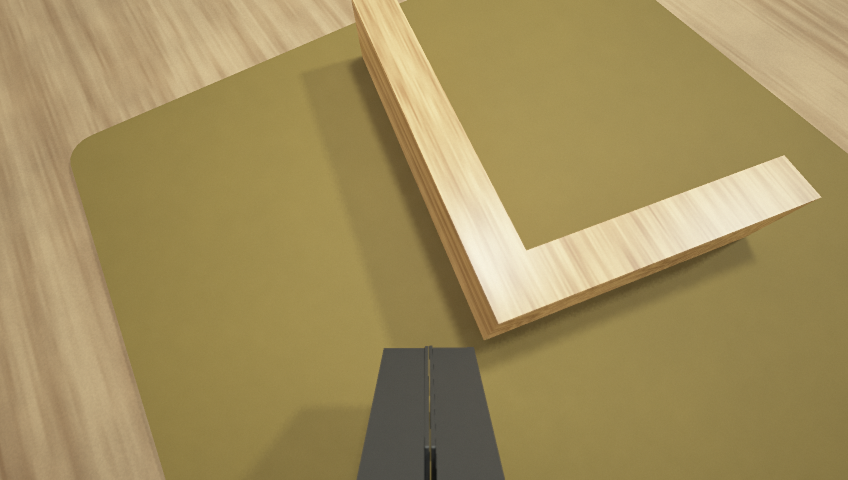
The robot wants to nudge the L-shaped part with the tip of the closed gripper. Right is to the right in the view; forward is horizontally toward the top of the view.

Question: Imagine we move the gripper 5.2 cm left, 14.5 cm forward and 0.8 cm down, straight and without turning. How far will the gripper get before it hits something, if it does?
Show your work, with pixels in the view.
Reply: Path of the gripper's tip: [429, 374] to [309, 27]
Height above the table: 2.7 cm to 1.9 cm
Nothing is in the way.
Answer: All the way

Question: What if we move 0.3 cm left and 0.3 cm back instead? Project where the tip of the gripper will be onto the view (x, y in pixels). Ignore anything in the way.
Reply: [417, 386]

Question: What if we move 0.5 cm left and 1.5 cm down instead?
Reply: [413, 378]

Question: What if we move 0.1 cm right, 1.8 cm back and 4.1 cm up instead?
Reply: [437, 474]
